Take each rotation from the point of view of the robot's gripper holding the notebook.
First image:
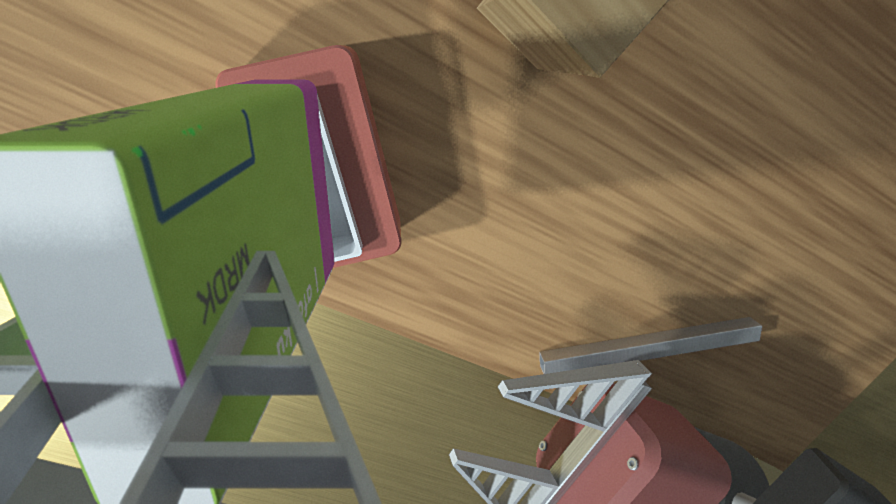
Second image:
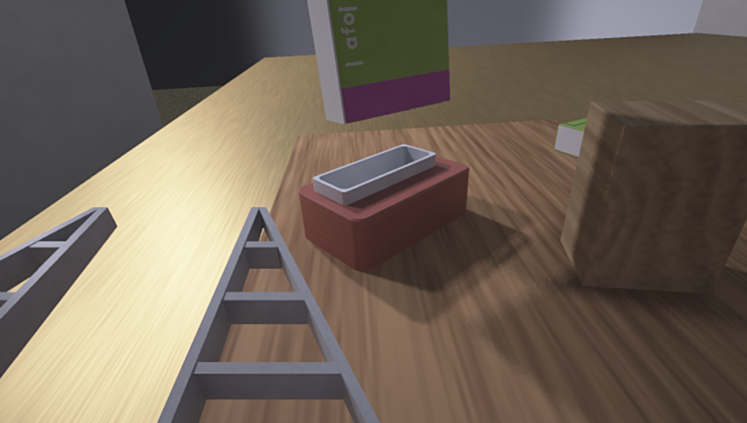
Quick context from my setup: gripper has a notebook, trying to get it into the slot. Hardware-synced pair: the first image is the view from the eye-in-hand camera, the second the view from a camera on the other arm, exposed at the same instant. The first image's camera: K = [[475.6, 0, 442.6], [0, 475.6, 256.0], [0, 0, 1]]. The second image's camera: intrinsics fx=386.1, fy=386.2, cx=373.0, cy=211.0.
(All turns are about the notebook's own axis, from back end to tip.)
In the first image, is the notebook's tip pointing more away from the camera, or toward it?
Away
